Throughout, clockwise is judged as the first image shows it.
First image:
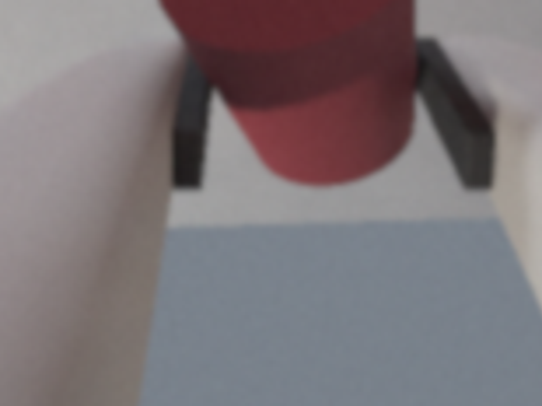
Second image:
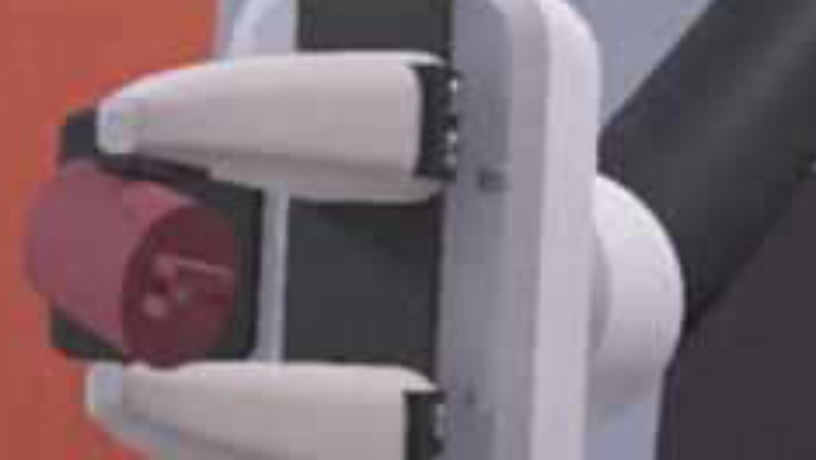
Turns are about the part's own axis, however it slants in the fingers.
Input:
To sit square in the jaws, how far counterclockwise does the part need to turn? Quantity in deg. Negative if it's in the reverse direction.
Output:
-11

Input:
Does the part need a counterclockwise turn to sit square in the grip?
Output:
No
